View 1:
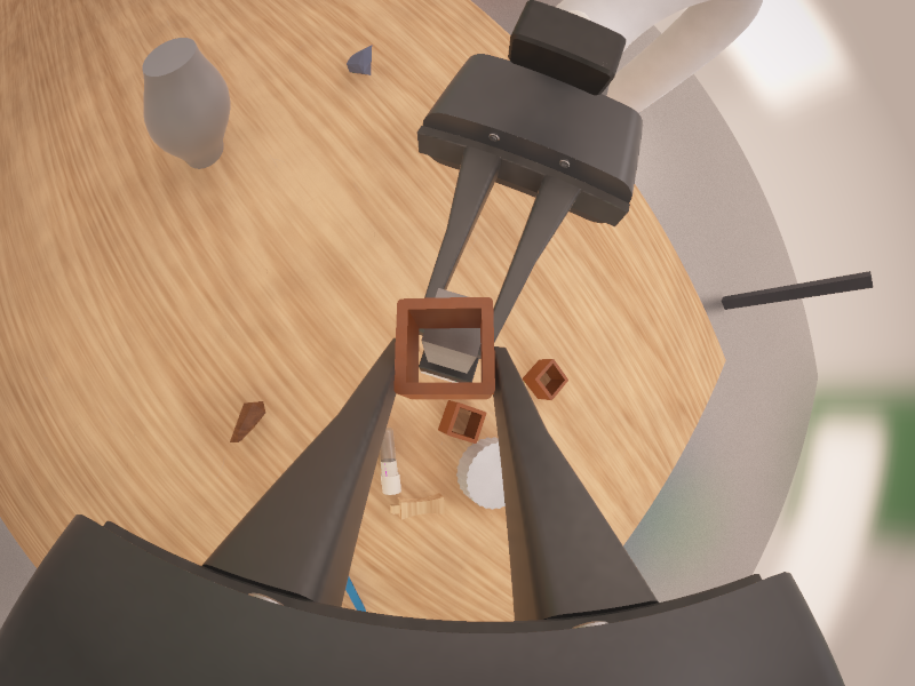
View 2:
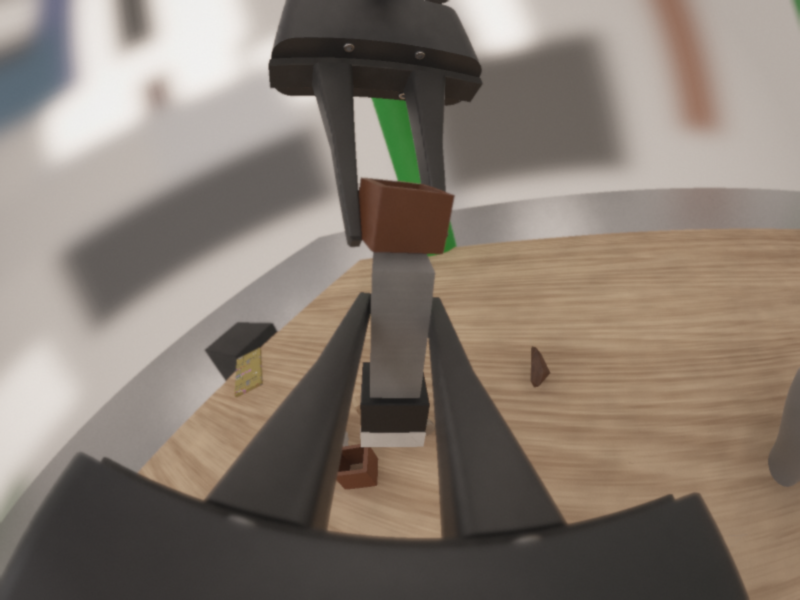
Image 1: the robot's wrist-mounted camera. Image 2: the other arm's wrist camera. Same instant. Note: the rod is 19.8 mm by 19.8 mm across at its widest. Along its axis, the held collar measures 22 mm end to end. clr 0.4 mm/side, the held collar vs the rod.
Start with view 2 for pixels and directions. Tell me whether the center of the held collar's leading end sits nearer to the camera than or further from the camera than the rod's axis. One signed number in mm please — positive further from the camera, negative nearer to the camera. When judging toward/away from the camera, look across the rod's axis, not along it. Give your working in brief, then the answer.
View 2: leading end at (396, 241), rod at (401, 261)
View 1: leading end at (449, 358), rod at (457, 321)
Let g be the gap along the axis, d the offset away from view 2's camera, and s the offset to the right in view 2
s ≈ -2.4 mm
In view 2 it looks 7.3 mm out along the axis: 0.94 g + 0.33 d = 7.3
In view 1 it looks -12.4 mm out along the axis: 0.25 g - 0.94 d + 0.22 s = -12.4
Solving: g = 3.0 mm, d = 13.4 mm
=> 13.4
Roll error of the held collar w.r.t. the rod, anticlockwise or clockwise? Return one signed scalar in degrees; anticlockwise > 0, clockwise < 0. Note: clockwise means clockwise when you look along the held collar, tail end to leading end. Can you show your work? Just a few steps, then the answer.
Across its leading end, its midline runs from (361, 240) to (428, 243)
Matched to the rod, that would run from (360, 237) to (431, 246)
So it's rolled about 17° anticlockwise
=> 17
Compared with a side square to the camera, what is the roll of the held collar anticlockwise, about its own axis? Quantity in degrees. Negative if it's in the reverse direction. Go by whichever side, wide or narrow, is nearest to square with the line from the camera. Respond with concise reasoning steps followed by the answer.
Across its leading end, its midline runs from (361, 240) to (428, 243)
Square to the camera, that would run from (360, 236) to (431, 247)
So it's rolled about 22° anticlockwise
=> 22
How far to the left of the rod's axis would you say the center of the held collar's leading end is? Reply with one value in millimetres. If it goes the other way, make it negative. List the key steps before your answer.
Leading end at (396, 241), rod at (401, 261)
Gap along the axis ≈ 3.0 mm
Pushed straight on, it lands at (395, 249)
Its miss has a component of 6.6 px to the left
Scale that way ≈ 2.79 px/mm
Offset = 6.6 / 2.79 = 2.4 mm
=> 2.4
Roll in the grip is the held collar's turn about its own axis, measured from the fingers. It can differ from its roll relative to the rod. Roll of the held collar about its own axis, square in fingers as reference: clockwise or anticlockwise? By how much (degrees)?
5° anticlockwise
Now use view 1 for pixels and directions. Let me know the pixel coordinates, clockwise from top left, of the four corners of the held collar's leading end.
(410, 319), (489, 318), (491, 399), (408, 399)
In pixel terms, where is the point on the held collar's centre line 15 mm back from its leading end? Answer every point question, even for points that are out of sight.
(446, 349)
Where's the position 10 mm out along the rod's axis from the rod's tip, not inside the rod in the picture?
(458, 314)
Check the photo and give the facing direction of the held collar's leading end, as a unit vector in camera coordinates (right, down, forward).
[0.05, 0.22, 0.98]
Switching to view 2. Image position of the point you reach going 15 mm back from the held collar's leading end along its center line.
(402, 202)
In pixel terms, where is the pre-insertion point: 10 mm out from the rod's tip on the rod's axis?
(403, 232)
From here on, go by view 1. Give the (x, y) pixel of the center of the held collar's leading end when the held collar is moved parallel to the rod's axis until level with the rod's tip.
(449, 359)
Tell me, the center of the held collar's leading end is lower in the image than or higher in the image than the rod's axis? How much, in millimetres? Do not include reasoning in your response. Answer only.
13.3 mm lower
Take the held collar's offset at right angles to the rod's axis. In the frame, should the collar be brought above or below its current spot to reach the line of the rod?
Above
